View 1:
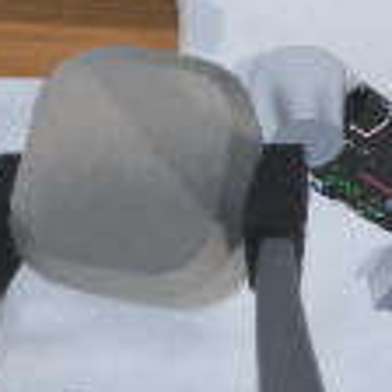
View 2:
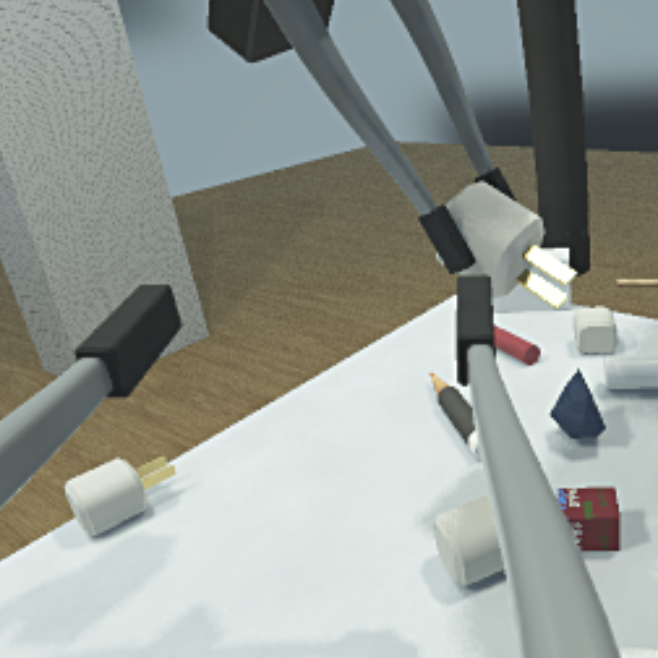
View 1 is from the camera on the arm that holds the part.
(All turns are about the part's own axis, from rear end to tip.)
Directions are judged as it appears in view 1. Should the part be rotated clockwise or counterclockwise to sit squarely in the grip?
Counterclockwise

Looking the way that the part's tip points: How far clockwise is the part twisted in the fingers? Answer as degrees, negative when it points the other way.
+10

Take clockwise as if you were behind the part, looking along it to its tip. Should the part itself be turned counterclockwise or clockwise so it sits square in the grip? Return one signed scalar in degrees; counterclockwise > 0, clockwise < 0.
+10

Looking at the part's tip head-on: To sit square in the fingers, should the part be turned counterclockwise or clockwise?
Clockwise
